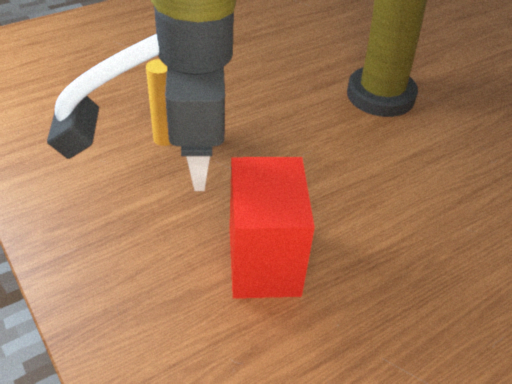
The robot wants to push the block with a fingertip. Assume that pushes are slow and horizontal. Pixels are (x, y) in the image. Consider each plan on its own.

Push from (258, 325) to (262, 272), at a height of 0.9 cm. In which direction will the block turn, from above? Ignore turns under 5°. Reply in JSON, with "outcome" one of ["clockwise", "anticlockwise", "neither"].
{"outcome": "neither"}

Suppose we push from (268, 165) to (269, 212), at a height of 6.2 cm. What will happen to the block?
It slides along with almost no turn.

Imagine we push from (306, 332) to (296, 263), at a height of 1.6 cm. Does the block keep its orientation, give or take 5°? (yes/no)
no

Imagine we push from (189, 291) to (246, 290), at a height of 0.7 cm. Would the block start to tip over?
No.

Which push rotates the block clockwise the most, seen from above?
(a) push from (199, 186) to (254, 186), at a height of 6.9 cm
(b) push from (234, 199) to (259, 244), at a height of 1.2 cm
(a)
